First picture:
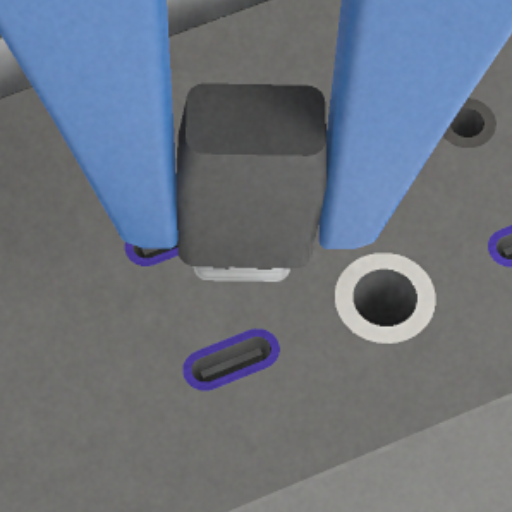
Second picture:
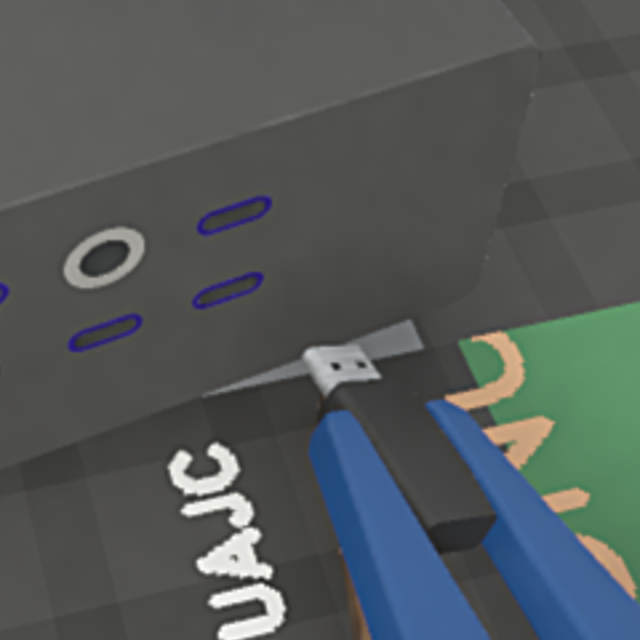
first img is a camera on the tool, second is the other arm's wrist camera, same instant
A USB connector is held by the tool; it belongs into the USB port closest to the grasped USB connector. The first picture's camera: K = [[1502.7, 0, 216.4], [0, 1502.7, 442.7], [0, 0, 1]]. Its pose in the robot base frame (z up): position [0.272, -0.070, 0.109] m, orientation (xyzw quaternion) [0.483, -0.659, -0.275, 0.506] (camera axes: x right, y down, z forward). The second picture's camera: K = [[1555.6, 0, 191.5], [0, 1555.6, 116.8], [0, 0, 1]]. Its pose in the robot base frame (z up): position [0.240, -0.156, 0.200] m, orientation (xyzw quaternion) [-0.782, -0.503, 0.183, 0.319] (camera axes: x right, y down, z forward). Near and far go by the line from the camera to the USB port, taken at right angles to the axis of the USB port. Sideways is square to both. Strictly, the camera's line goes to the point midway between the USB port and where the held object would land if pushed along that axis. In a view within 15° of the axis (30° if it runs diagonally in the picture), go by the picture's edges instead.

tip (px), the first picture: (241, 268)
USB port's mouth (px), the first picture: (231, 359)
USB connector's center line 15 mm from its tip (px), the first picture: (248, 192)
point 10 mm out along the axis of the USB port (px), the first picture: (231, 316)
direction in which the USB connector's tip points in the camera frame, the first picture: [-0.02, 0.28, 0.96]
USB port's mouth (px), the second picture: (234, 215)
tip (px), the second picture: (330, 352)
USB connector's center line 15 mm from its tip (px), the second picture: (397, 451)
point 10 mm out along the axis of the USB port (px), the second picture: (270, 274)
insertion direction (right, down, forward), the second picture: [-0.41, -0.67, 0.61]
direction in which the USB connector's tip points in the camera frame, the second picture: [-0.42, -0.60, 0.67]
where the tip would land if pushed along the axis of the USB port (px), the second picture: (237, 201)
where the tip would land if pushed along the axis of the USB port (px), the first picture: (239, 382)

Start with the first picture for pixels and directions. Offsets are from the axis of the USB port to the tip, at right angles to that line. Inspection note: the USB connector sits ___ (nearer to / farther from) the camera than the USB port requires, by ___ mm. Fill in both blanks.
Nearer to, 2.5 mm

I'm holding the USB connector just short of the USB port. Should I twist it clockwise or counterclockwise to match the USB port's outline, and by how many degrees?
Counterclockwise, 24 degrees.

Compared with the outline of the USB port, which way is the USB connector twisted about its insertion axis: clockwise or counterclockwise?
It's twisted clockwise.

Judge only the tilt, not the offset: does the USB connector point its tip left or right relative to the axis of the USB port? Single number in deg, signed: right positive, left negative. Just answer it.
-2

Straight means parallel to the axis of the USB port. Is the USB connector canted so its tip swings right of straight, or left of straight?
Left

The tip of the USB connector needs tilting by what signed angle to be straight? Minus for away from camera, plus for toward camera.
+5°

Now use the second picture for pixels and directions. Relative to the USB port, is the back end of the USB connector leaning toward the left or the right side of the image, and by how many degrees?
Toward the right side, 3 degrees
